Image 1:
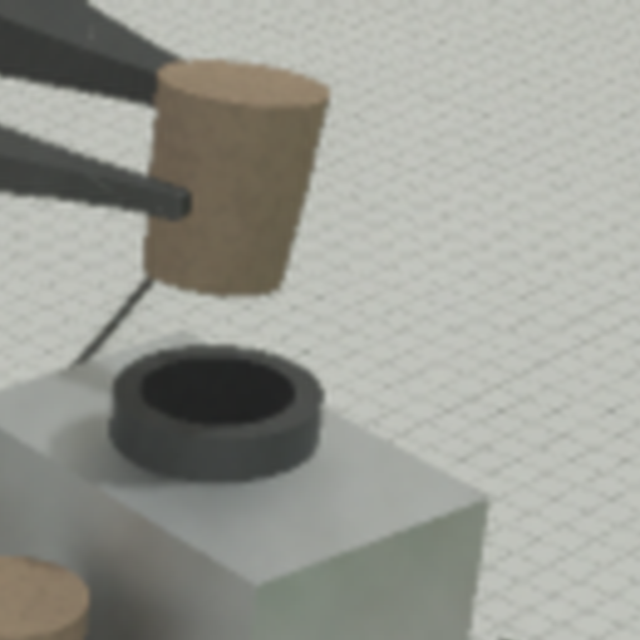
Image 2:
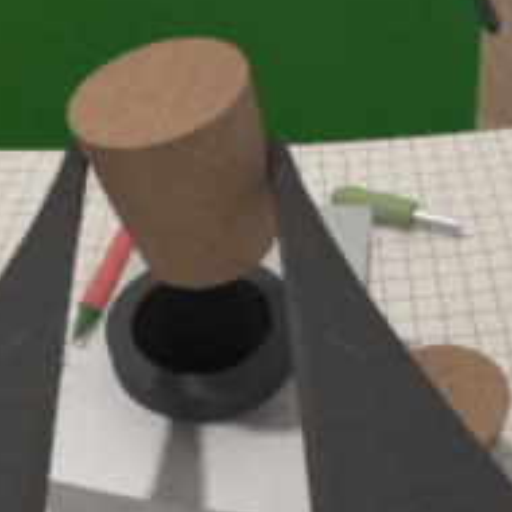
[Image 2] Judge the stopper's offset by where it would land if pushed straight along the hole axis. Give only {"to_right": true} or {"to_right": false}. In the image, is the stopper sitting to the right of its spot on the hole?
{"to_right": true}
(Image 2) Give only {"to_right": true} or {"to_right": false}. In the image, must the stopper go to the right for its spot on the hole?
{"to_right": false}
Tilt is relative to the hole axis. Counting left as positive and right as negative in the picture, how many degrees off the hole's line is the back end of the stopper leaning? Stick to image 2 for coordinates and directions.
9°
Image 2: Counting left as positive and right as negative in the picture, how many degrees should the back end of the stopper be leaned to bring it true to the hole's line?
-9°
